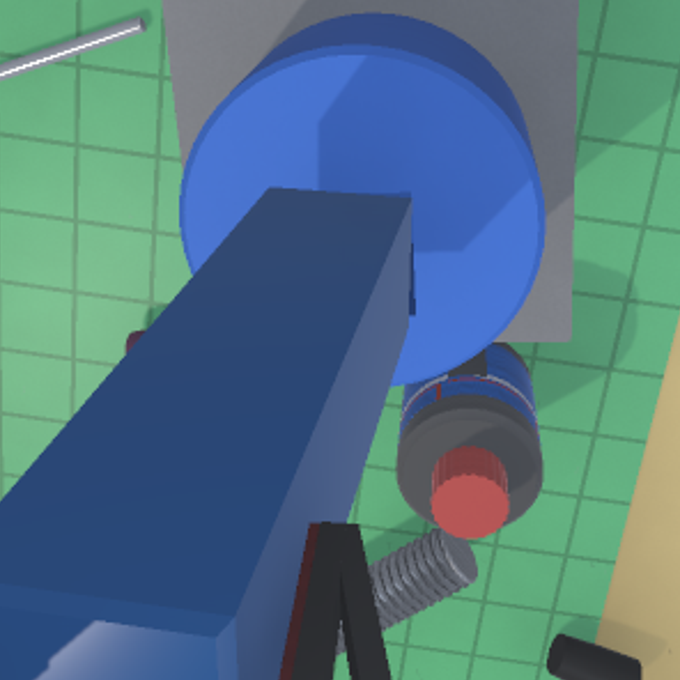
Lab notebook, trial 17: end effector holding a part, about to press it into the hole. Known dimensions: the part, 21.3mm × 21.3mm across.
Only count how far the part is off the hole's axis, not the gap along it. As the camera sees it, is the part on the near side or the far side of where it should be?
the near side

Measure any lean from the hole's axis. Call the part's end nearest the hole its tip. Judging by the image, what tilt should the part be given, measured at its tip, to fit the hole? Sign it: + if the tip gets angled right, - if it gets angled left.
-5°

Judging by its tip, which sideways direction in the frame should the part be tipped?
Left

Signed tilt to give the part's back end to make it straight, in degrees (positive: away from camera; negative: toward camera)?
-2°

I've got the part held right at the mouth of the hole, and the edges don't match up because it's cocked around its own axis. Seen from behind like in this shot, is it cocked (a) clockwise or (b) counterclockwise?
a

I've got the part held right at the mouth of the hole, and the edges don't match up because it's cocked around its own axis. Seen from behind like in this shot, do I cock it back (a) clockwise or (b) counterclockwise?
b

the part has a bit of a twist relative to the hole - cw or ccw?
cw
